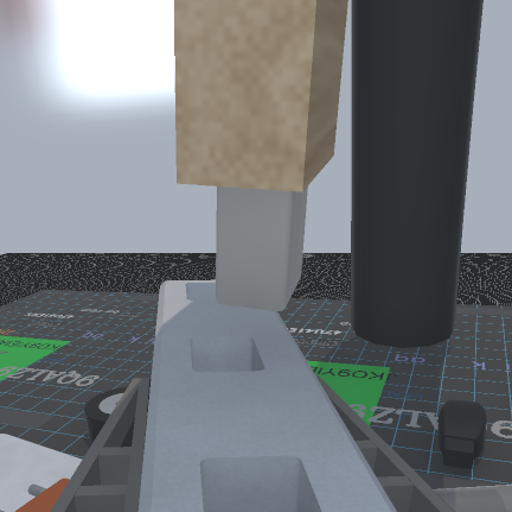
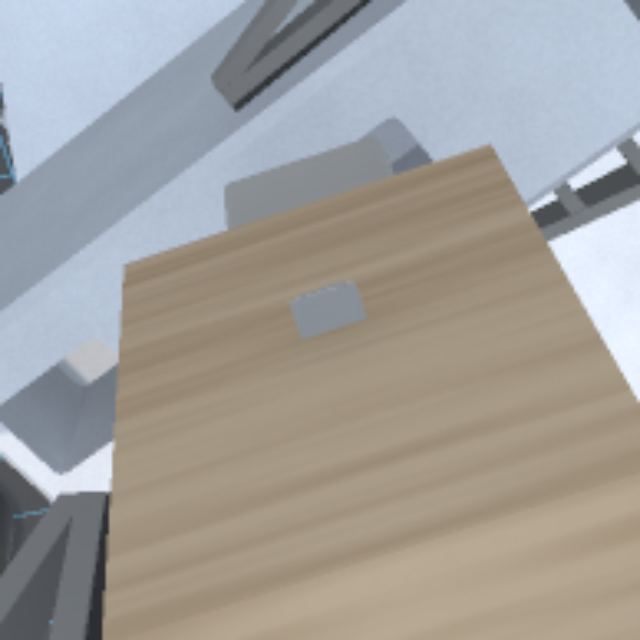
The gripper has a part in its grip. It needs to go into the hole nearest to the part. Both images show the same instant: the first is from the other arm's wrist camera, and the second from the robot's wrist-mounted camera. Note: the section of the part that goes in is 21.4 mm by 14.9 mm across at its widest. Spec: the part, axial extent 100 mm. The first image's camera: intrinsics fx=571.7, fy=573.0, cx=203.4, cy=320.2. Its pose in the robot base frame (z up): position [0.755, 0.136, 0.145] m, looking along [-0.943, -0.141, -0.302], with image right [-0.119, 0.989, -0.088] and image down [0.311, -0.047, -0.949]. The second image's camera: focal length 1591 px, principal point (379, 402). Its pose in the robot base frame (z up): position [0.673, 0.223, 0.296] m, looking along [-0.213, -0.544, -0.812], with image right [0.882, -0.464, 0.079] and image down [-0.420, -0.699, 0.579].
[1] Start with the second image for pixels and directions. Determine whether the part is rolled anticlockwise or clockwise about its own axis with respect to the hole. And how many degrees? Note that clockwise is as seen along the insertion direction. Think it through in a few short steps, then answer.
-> Across its leading end, its midline runs from (242, 232) to (390, 184)
Matched to the hole, that would run from (256, 255) to (377, 160)
So it's rolled about 21° clockwise
Answer: 21° clockwise
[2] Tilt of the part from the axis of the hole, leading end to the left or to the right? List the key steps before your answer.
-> Leading end at (316, 208)
50 mm back along its center line: (357, 378)
If it were straight, that would be at (314, 408)
The difference has a component of 43.3 px to the right
At about 9.64 px/mm, that's 43.3 / 9.64 = 4.5 mm
Its tail end leans asin(4.5 / 50) = 5° that way, so its leading end points to the left
Answer: Left
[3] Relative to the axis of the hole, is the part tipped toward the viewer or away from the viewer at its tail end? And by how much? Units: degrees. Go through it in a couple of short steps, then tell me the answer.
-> If it were straight, the part would be seen about 24° from end-on
It's seen about 21° from end-on
Its tail end leans 24 - 21 = 3° toward the viewer, so its leading end points away from the viewer
Answer: 3° toward
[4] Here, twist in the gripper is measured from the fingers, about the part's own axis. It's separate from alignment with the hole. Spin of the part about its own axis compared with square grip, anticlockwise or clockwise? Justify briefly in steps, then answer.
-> Across its leading end, its midline runs from (242, 232) to (390, 184)
Square in the fingers, that would run from (238, 210) to (393, 205)
So it's rolled about 17° anticlockwise
Answer: Anticlockwise
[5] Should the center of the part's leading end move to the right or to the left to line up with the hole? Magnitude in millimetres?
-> 6.7 mm right
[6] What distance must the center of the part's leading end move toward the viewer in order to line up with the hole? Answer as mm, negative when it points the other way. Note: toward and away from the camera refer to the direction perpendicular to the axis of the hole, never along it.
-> -4.9
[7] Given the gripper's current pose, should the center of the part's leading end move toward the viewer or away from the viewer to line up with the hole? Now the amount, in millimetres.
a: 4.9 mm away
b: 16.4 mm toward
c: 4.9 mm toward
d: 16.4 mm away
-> a
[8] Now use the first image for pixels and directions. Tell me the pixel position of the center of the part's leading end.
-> (260, 290)
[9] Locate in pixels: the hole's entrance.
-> (224, 352)
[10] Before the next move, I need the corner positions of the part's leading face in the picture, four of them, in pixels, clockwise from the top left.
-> (241, 273), (299, 279), (282, 312), (216, 303)
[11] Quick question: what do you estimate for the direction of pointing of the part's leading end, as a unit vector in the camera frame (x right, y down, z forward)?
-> [0.00, 0.91, 0.41]
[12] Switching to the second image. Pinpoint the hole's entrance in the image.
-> (365, 198)
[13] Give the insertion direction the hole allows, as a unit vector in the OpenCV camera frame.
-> [-0.03, -0.52, 0.85]
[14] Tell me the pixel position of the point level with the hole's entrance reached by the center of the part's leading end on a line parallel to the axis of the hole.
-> (316, 167)
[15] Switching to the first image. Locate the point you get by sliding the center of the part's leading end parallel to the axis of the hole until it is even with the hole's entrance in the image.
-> (258, 348)
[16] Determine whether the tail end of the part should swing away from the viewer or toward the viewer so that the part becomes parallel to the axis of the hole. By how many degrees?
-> 6° away
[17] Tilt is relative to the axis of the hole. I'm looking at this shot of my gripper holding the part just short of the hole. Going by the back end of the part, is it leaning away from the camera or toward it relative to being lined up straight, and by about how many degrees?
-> Toward the camera, 6°
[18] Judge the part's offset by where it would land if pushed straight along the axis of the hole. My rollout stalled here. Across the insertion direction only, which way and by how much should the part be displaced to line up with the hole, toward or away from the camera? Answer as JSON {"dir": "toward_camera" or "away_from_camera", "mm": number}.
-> {"dir": "toward_camera", "mm": 3.3}
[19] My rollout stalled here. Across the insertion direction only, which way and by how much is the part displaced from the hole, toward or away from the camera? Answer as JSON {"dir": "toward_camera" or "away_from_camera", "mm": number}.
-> {"dir": "away_from_camera", "mm": 3.3}
